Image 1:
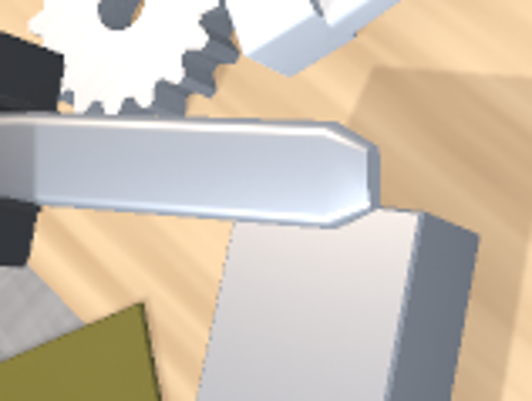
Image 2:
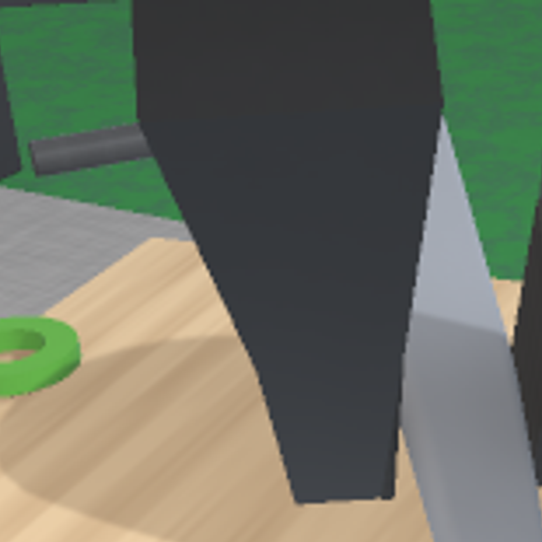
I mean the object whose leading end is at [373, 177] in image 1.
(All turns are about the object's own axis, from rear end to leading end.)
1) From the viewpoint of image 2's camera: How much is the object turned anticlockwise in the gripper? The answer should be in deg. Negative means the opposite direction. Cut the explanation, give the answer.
-17
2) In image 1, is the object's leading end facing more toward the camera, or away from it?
toward
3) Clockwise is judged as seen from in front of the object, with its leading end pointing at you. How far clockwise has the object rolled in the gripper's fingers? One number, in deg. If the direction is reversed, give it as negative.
-17
